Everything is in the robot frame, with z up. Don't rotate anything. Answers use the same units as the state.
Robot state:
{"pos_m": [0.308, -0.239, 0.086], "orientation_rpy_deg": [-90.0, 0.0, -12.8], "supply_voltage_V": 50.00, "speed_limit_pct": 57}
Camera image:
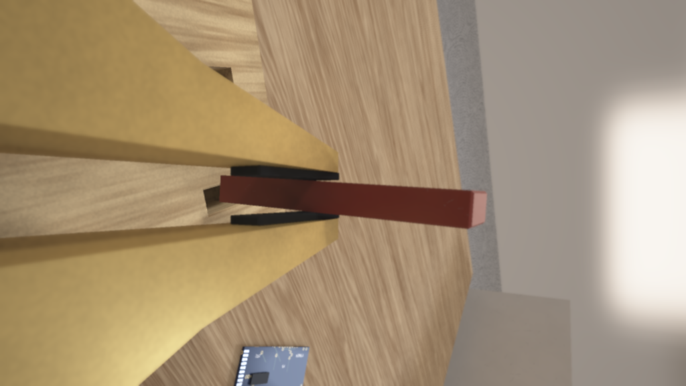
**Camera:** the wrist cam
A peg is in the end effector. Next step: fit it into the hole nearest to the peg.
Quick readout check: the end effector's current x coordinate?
0.308 m
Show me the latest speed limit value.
57%
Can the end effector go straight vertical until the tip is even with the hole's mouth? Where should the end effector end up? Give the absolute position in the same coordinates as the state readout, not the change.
[0.308, -0.239, 0.075]
